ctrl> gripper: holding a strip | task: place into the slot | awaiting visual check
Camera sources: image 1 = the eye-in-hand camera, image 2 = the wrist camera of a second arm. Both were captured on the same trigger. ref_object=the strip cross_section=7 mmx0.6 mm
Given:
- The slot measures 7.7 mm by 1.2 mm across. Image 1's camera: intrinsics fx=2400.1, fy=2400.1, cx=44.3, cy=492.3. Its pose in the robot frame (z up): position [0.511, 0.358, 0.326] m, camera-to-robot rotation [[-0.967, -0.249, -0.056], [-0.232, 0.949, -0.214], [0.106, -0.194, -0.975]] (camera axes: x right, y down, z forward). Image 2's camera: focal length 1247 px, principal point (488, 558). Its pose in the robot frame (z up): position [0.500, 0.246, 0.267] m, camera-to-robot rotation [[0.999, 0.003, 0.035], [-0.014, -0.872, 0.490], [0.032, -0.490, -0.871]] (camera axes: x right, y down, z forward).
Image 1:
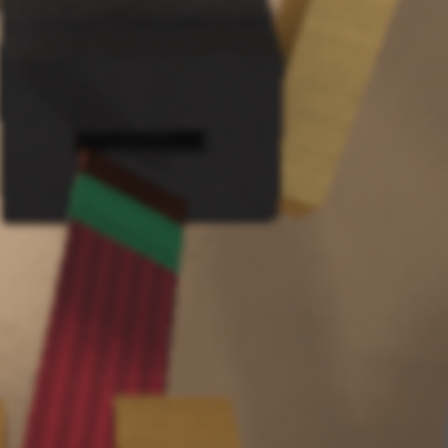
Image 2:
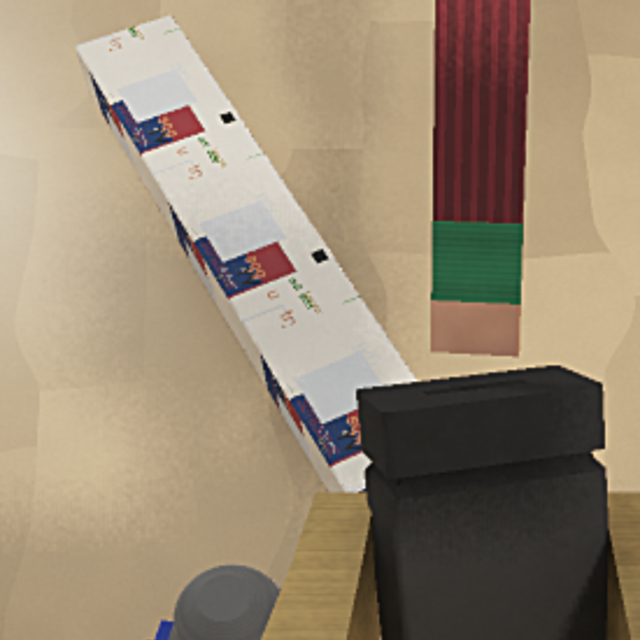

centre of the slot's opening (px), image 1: (140, 143)
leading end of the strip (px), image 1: (134, 178)
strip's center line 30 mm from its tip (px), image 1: (97, 418)
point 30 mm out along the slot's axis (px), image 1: (161, 376)
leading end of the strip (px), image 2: (474, 354)
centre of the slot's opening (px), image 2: (476, 387)
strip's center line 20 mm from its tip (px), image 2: (480, 82)
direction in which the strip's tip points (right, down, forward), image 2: [-0.03, 0.96, 0.29]
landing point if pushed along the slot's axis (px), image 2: (476, 383)
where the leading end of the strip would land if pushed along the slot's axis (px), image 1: (133, 162)
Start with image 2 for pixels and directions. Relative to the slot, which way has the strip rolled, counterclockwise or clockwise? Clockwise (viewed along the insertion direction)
clockwise
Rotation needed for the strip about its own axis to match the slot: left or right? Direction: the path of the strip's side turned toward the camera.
right
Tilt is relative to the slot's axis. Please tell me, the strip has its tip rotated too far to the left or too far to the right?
Too far to the left.
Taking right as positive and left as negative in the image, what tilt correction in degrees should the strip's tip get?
5°
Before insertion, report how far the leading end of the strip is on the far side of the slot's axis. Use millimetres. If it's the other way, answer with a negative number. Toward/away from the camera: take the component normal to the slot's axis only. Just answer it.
+1.3
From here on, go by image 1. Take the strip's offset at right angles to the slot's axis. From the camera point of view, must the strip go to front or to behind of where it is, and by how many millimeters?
To front, 1.2 mm
